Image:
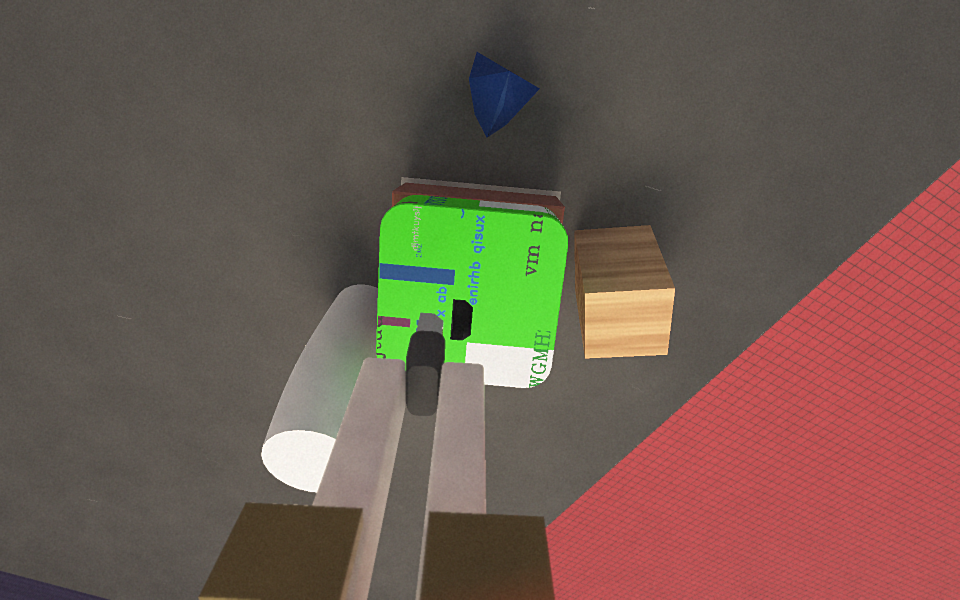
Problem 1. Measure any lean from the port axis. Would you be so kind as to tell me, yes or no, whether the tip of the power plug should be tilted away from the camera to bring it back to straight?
Yes

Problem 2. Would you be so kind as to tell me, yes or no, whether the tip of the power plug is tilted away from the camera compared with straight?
No

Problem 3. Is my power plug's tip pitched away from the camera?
No.

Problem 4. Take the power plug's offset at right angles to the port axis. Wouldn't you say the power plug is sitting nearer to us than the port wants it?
Yes

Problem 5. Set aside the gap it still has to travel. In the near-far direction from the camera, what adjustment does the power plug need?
Move it farther from the camera.

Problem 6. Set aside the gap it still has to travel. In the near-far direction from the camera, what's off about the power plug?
It's too near the camera.

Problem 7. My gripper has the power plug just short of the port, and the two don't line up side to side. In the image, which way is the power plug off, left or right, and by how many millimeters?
Left, 10.2 mm

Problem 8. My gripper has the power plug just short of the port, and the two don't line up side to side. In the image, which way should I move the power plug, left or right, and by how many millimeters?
Right, 10.2 mm

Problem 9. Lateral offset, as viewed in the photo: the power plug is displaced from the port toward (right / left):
Left

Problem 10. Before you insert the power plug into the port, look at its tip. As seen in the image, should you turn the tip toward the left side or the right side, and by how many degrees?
The right side, 3 degrees

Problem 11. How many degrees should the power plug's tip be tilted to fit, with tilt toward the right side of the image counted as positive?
3°

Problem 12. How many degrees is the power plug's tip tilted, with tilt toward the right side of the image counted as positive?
-3°
